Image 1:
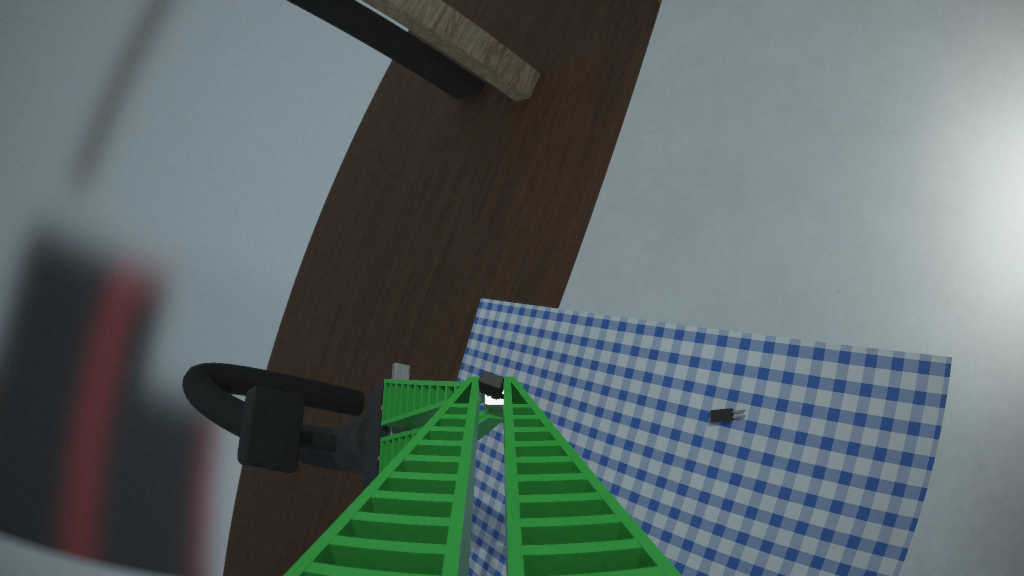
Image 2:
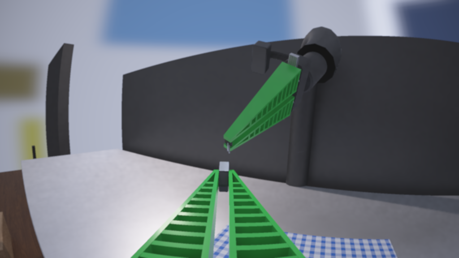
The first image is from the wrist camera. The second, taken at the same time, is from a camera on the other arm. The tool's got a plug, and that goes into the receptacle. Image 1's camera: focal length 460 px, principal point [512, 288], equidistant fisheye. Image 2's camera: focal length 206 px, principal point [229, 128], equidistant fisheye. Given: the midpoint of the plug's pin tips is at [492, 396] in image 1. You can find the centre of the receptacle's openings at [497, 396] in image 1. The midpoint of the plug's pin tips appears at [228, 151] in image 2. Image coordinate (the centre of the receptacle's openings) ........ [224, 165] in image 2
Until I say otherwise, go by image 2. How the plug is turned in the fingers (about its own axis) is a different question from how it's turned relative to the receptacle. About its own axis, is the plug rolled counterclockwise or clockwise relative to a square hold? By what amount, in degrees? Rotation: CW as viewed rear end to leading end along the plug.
clockwise, 20°
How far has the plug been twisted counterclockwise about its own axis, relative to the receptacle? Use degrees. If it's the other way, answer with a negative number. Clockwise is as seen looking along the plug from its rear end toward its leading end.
-20
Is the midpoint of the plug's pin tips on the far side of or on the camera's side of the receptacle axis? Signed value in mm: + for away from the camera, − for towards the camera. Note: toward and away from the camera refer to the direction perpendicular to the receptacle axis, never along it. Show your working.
Image 2: leading end at [228, 151], receptacle at [224, 165]
Image 1: leading end at [492, 396], receptacle at [497, 396]
Let g be the gap along the axis, d the offset away from image 2's camera, and s the offset to the right in image 2
s ≈ 3.2 mm
In image 2 it looks 12.4 mm out along the axis: 0.82 g - 0.58 d + 0.01 s = 12.4
In image 1 it looks -2.2 mm across the axis (right is positive): 0.99 d + 0.17 s = -2.2
Solving: g = 13.1 mm, d = -2.8 mm
Answer: -2.8
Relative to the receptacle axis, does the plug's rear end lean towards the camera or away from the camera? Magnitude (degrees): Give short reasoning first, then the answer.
Leading end at [228, 151]
10 mm back along its center line: [228, 143]
If it were straight, that would be at [228, 143]
The difference has a component of 0.2 px towards the camera
At about 0.71 px/mm, that's 0.2 / 0.71 = 0.3 mm
Its rear end leans asin(0.3 / 10) = 2° that way, so its leading end points away from the camera
Answer: towards, 2°
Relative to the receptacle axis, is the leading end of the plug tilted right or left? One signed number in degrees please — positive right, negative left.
+2
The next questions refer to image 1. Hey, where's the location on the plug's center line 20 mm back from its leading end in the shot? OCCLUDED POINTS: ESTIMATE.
[491, 382]
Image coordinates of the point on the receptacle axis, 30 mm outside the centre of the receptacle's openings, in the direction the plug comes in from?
[500, 377]
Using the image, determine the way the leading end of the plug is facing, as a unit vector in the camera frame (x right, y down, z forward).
[-0.03, 0.47, 0.88]
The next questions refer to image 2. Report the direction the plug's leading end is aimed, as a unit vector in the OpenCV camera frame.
[0.00, 0.72, -0.69]
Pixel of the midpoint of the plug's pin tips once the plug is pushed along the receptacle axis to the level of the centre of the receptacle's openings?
[228, 163]
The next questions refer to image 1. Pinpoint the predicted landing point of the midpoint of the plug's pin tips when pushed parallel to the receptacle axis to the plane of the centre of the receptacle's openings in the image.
[491, 403]
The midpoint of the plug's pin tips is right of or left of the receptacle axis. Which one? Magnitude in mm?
left, 2.6 mm
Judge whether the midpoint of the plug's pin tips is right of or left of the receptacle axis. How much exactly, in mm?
left, 2.6 mm
